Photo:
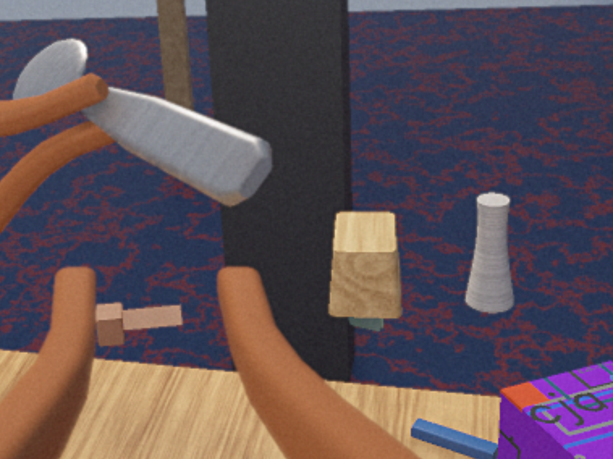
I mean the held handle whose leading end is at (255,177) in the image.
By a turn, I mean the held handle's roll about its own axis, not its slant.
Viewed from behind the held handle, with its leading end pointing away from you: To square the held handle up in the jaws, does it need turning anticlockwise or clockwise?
anticlockwise
